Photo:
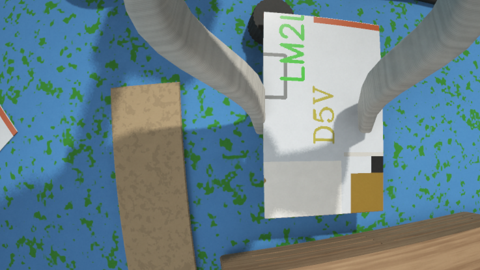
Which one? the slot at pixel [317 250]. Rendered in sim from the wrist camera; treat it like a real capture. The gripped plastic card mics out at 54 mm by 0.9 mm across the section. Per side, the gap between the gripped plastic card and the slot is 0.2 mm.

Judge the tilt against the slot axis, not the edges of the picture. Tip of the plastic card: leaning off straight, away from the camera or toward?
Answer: Toward
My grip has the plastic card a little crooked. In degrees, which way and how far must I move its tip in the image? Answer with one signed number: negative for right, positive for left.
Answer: -4.5°
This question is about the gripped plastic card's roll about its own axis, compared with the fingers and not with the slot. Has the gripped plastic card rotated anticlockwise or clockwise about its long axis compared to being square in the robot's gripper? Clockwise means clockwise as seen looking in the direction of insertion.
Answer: Anticlockwise
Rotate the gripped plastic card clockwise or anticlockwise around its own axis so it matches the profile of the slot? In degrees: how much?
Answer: Clockwise, 0.3°
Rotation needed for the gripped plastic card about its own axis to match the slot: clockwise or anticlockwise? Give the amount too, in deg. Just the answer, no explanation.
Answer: Clockwise, 0.3°
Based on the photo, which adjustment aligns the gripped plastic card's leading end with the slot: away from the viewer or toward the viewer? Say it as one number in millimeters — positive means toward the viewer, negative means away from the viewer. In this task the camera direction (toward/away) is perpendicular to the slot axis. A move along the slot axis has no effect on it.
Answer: 1.6
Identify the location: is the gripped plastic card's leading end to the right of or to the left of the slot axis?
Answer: Right
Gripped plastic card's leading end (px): (327, 214)
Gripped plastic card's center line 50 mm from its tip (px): (326, 97)
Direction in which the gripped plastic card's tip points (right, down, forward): [0.01, 1.00, 0.05]
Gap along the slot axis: 14.8 mm
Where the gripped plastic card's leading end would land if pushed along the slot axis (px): (330, 248)
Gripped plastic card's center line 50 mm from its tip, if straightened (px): (316, 97)
